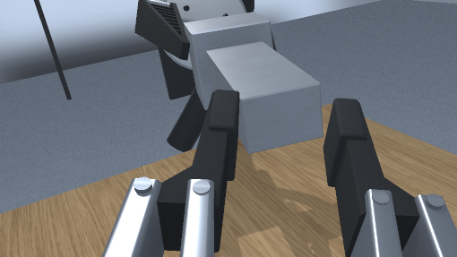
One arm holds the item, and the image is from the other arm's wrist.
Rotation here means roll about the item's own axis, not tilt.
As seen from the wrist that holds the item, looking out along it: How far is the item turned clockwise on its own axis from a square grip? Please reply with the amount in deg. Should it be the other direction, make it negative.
20

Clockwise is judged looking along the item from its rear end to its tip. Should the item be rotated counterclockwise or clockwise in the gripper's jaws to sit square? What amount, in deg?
counterclockwise, 20 degrees

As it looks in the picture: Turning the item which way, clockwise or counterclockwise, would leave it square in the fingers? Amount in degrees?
clockwise, 20 degrees

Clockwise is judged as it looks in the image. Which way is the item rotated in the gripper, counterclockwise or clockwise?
counterclockwise
